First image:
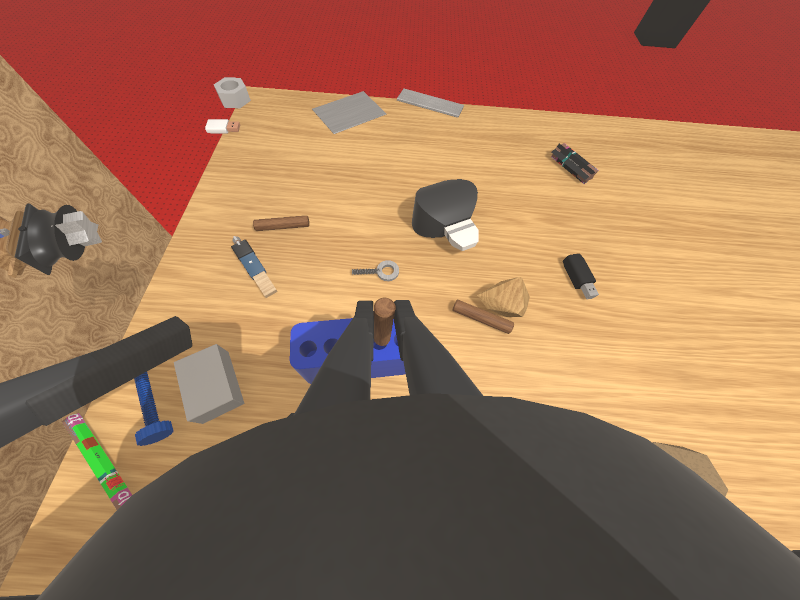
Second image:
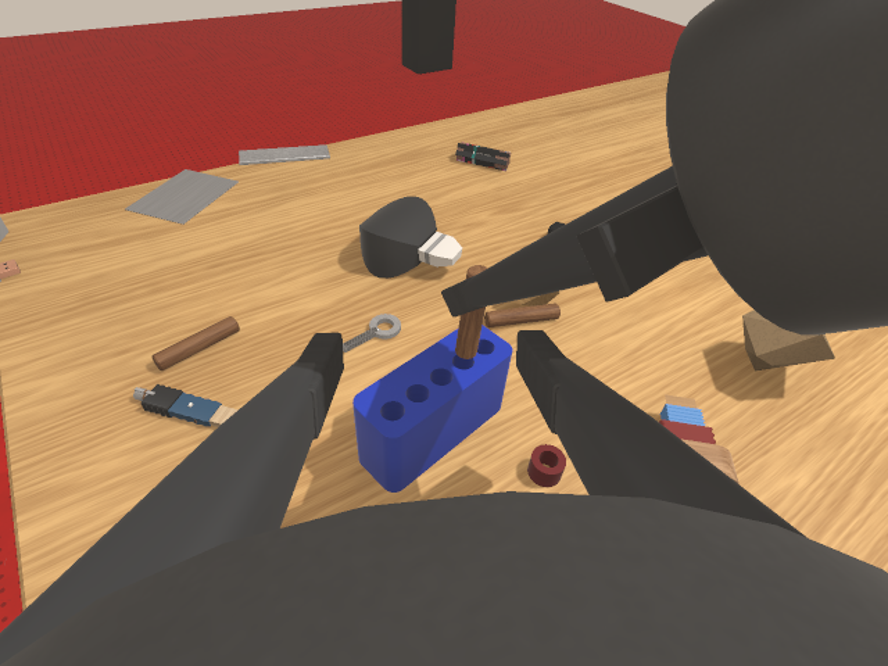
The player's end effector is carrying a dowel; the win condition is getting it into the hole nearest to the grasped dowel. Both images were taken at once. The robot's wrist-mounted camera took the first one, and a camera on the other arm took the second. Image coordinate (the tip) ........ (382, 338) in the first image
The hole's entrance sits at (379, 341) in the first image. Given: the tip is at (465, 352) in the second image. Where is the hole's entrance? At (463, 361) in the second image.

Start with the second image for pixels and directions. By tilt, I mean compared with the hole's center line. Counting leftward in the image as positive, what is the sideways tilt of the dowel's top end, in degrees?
-2°
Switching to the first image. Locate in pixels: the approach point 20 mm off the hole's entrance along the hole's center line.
(379, 330)
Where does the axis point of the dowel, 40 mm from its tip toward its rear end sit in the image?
(384, 313)
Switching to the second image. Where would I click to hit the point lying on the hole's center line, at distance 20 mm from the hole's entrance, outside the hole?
(466, 331)
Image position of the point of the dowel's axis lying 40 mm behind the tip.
(476, 288)
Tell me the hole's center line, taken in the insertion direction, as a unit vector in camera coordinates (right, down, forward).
[-0.05, 0.72, 0.69]
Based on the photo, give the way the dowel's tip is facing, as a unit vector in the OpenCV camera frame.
[-0.09, 0.71, 0.70]
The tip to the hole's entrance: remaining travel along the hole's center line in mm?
4.9 mm
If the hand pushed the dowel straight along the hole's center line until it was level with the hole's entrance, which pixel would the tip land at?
(465, 359)
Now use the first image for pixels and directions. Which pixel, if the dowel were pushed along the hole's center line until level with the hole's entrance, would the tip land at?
(381, 340)
